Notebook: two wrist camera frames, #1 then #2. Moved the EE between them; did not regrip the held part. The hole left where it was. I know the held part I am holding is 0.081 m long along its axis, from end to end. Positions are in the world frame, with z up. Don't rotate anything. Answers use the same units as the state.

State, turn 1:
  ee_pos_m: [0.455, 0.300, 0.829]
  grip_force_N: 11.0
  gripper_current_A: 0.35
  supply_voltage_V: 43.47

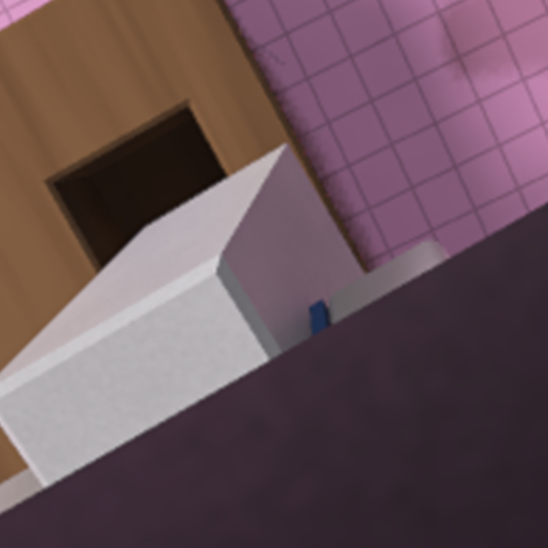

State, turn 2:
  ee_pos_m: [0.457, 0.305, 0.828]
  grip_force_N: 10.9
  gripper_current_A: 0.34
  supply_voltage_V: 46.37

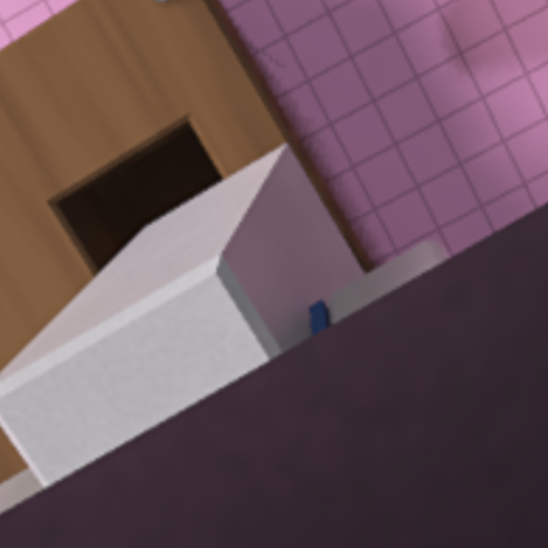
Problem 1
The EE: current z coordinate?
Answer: 0.828
